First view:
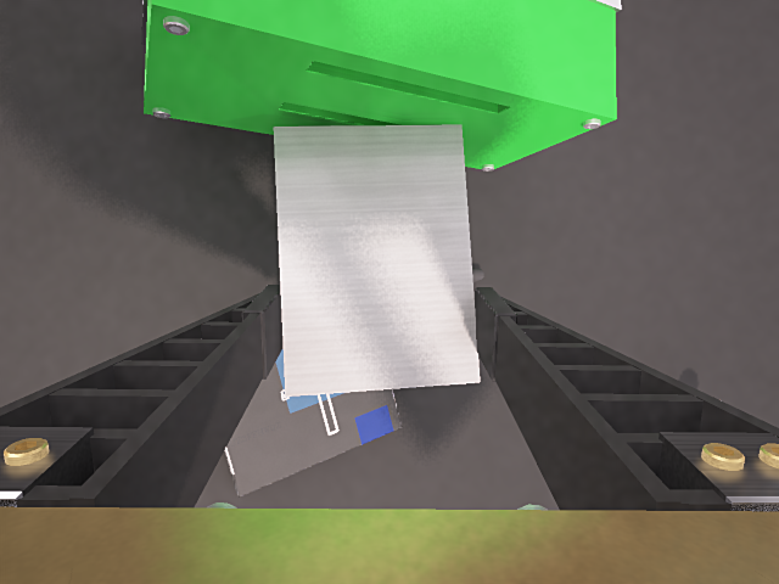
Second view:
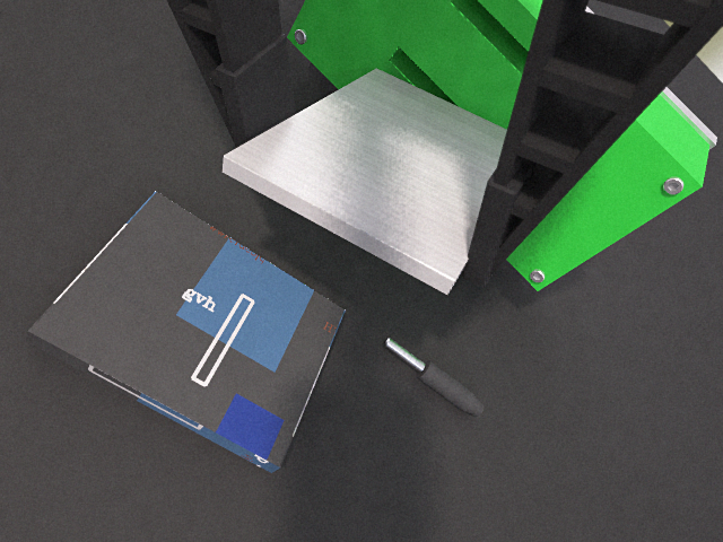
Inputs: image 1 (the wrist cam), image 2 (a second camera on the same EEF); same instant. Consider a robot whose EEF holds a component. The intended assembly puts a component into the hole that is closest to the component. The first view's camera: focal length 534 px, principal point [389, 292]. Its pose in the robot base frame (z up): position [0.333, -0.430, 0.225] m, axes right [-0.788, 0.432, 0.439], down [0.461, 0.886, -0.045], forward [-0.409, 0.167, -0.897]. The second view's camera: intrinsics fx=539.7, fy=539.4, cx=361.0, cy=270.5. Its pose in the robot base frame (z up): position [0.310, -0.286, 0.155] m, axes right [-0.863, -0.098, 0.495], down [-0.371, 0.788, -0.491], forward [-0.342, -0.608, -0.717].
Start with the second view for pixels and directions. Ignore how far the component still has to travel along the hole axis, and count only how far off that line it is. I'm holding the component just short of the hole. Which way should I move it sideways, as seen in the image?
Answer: Right.

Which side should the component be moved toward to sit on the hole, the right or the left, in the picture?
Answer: right

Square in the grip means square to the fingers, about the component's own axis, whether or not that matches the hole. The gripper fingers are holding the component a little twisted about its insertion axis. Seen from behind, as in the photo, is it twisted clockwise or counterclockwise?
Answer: Clockwise

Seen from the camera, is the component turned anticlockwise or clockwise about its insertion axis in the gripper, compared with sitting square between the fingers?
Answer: Clockwise

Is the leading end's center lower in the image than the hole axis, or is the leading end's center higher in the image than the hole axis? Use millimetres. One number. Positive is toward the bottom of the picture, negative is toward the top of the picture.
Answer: -3.2

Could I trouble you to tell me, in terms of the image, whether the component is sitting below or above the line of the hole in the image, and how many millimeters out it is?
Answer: Above, 3.2 mm

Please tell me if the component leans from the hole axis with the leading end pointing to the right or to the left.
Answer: Left

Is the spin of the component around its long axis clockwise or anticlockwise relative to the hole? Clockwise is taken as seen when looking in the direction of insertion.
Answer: Anticlockwise
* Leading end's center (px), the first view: [369, 128]
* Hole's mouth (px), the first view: [374, 123]
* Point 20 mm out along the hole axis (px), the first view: [373, 179]
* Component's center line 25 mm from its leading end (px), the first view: [373, 199]
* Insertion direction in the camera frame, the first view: [0.01, -1.00, 0.06]
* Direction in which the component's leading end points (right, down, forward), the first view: [-0.06, -1.00, 0.07]
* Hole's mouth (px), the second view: [457, 117]
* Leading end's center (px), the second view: [452, 111]
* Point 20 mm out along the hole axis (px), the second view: [434, 135]
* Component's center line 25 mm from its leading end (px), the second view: [427, 134]
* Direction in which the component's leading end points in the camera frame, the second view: [0.45, -0.52, 0.73]
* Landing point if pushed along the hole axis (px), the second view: [455, 108]
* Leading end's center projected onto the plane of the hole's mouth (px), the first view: [369, 120]

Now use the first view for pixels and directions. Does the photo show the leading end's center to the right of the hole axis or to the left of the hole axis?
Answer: Left

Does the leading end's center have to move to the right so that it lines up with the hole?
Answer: Yes
